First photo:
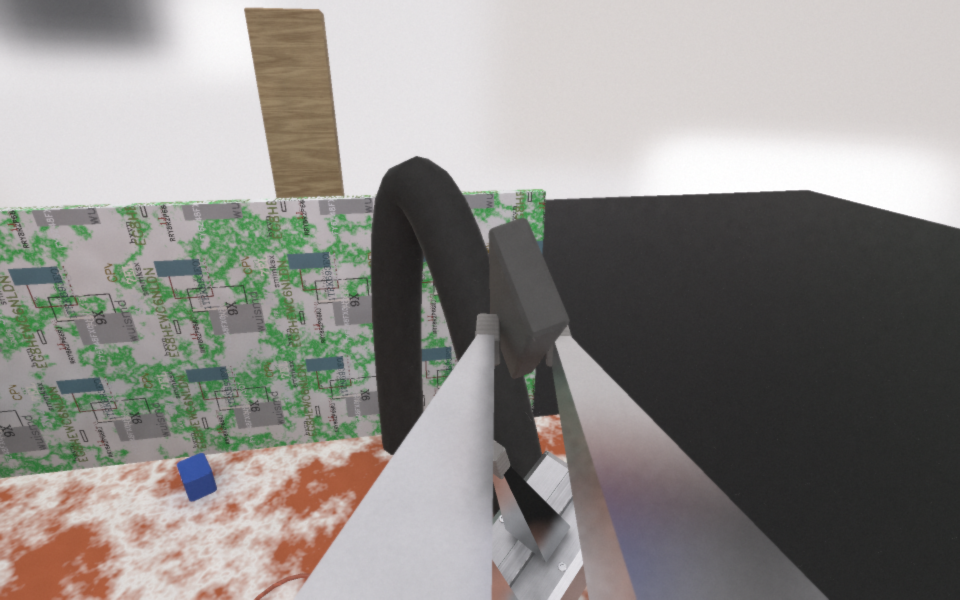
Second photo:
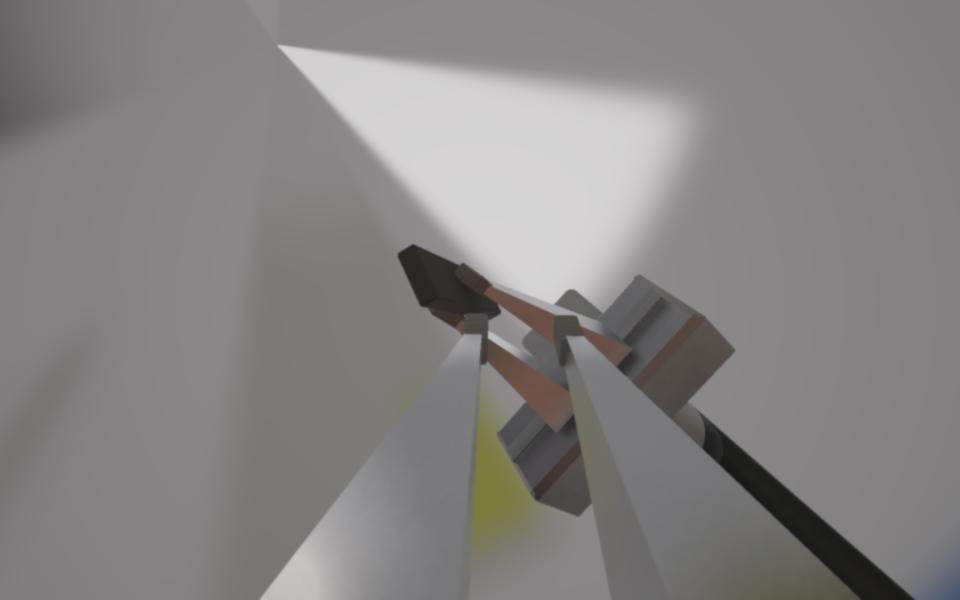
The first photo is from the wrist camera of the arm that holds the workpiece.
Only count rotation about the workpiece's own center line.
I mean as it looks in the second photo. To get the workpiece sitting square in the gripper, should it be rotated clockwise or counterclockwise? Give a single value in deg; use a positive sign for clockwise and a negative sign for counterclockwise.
-21
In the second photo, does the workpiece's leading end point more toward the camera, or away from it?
toward
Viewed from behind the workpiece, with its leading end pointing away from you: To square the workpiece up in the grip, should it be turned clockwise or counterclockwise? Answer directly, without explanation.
clockwise
